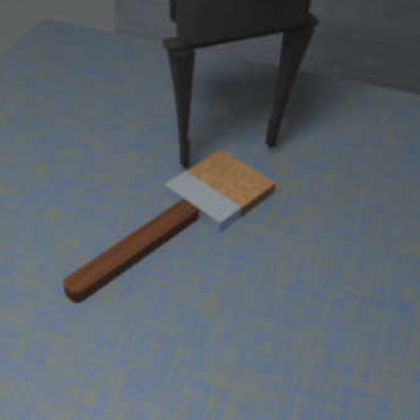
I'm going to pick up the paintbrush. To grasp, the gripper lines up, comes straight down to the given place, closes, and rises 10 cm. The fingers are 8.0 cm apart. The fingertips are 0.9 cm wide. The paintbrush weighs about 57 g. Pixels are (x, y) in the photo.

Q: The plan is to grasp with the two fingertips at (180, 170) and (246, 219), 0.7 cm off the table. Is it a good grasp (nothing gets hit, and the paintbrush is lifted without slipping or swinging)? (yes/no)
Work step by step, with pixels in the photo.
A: Way in: clear.
The fingers overlap it by 0.6 cm from their tips.
Width at the pads: 6.3 cm
Once gripped, the pads press on it head-on.
Weight: about 57 g
Center of mass: (189, 209), 2.7 cm horizontally from the middle of where it's gripped
The pads can hold that.
Answer: yes
